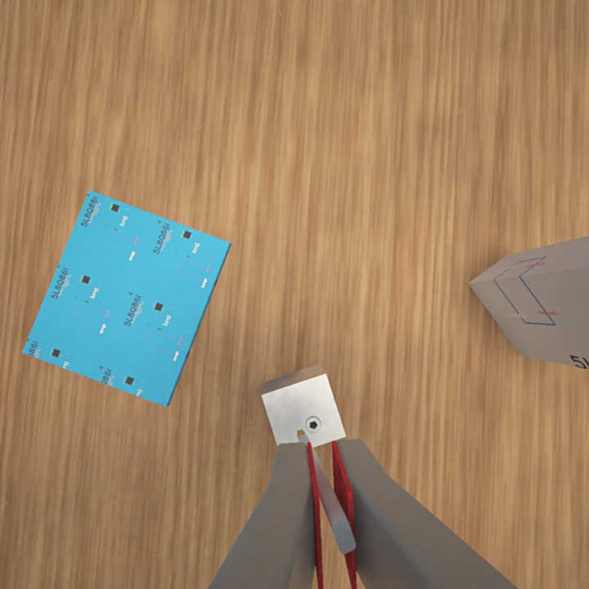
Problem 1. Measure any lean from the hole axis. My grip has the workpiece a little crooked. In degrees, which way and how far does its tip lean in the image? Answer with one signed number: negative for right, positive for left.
7°

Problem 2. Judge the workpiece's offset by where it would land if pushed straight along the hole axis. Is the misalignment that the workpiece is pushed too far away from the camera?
No

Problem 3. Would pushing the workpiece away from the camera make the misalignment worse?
No

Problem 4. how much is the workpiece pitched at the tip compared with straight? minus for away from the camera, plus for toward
-3°

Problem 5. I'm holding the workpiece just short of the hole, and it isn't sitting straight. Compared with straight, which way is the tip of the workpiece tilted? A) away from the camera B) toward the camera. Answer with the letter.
A

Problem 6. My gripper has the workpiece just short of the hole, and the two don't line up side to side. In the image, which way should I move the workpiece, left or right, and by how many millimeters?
Right, 7.0 mm

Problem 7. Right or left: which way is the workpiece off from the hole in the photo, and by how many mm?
Left, 7.0 mm

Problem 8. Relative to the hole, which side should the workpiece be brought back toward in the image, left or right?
Right
